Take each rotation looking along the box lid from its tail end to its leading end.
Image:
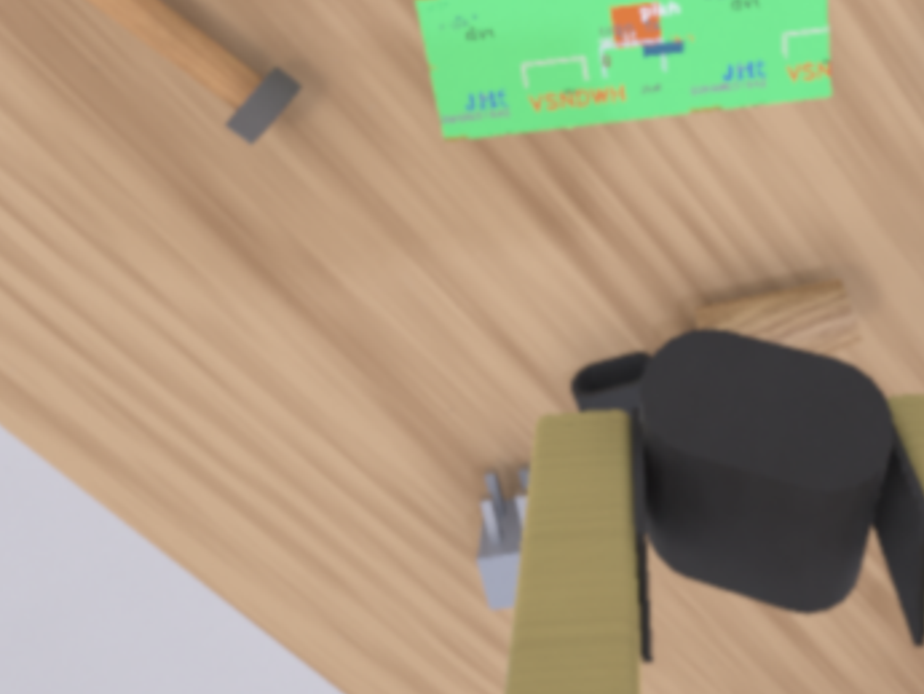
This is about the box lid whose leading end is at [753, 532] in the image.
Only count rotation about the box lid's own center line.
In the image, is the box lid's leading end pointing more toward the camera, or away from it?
away
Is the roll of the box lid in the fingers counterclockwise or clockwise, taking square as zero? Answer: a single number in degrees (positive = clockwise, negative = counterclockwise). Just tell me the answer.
21
